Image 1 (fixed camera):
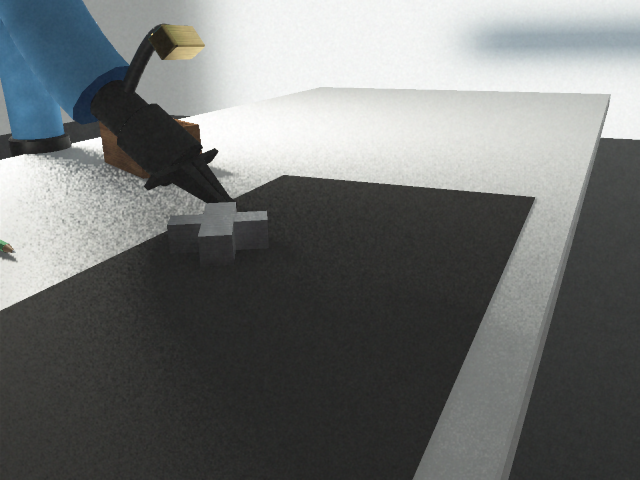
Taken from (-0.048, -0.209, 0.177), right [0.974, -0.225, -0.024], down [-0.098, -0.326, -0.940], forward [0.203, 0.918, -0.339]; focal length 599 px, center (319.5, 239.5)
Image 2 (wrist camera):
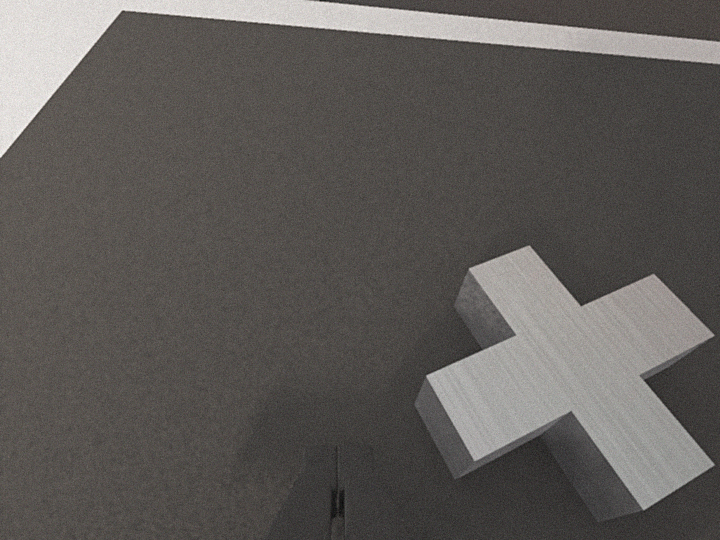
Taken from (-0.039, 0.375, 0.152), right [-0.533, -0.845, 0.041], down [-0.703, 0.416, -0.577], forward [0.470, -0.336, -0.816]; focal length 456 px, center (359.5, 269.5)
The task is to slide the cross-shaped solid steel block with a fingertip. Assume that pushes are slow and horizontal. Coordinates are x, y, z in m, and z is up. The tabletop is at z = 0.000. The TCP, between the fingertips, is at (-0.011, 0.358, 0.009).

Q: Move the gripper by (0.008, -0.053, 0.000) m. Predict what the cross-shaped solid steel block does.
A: It slides, and turns clockwise by about 15° (seen from above).
